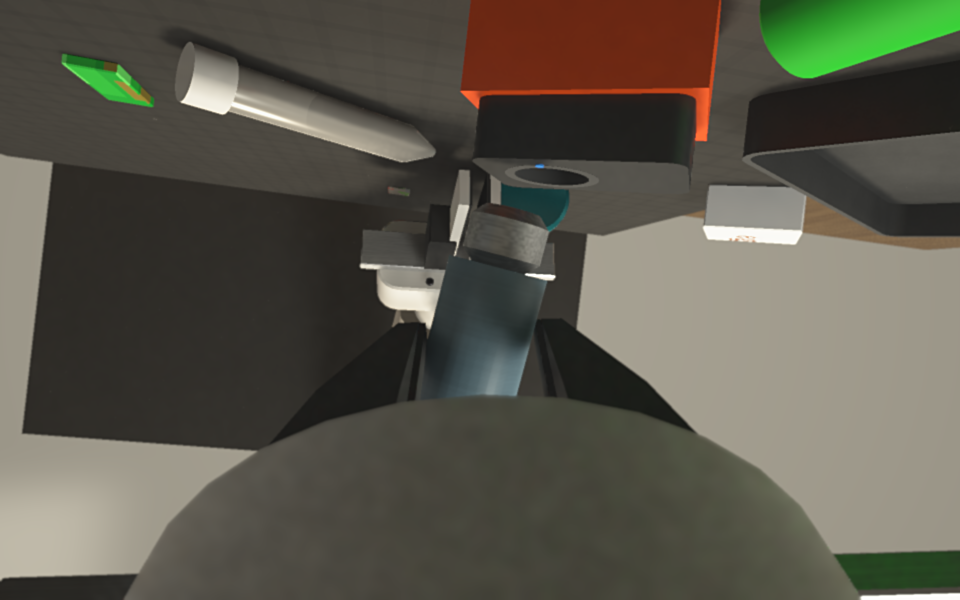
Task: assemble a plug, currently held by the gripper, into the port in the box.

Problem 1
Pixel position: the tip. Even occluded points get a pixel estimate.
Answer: (513, 210)
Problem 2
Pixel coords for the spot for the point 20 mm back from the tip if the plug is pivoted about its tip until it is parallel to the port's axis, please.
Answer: (503, 294)
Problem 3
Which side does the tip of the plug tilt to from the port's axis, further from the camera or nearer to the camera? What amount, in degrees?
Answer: 2.9° nearer
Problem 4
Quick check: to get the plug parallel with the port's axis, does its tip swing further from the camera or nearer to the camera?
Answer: Further
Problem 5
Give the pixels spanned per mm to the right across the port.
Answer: 3.9
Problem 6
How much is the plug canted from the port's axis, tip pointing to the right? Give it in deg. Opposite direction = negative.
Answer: 8.4
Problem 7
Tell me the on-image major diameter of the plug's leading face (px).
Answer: 56
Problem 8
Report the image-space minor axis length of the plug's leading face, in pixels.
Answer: 5
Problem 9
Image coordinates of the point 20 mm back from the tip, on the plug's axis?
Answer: (491, 291)
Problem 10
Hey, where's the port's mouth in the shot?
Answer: (551, 176)
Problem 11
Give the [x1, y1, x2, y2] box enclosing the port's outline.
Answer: [514, 167, 589, 185]
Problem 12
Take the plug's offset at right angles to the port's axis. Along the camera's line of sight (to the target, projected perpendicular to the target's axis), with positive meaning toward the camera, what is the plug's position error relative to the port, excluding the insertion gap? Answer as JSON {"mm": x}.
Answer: {"mm": 12.7}
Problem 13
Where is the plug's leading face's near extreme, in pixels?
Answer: (512, 207)
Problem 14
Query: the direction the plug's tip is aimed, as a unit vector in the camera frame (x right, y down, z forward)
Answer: [0.25, -0.97, -0.06]
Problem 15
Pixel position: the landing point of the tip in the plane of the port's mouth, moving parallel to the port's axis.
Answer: (518, 162)
